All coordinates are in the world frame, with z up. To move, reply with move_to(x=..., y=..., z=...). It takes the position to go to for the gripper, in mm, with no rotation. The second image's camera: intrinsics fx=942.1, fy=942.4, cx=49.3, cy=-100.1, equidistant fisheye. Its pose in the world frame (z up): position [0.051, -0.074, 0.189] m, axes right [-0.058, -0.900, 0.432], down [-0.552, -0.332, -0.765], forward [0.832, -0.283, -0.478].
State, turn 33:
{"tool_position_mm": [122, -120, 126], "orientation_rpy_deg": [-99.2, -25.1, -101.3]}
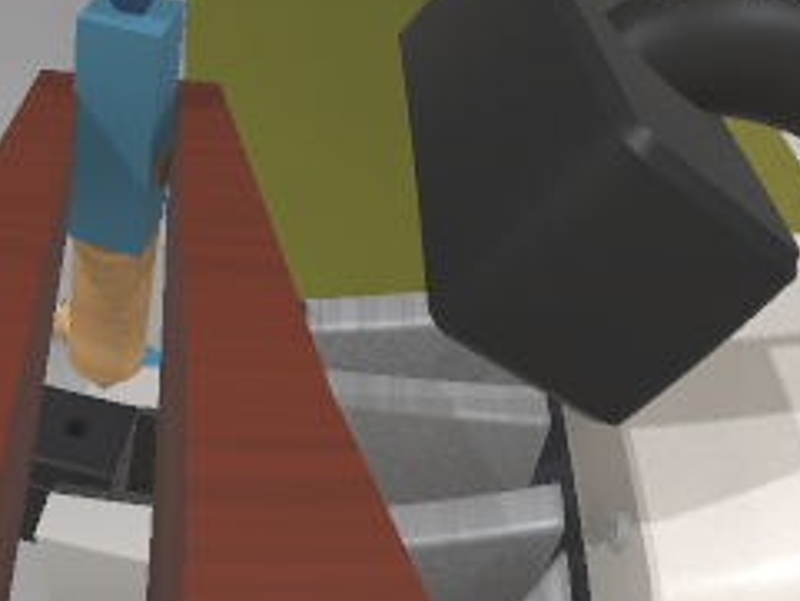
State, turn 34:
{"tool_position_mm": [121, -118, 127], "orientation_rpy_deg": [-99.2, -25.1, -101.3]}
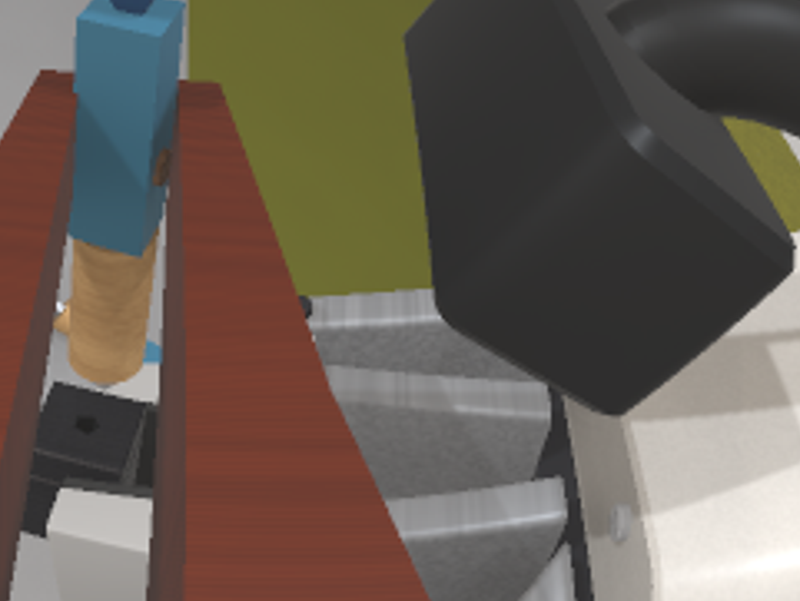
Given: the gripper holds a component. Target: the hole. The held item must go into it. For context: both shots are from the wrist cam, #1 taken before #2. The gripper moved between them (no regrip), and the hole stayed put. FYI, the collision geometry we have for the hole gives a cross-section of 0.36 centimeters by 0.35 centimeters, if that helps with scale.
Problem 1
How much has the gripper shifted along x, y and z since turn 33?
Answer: [-1, 2, 1]
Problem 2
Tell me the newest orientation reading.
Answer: [-99.2, -25.1, -101.3]
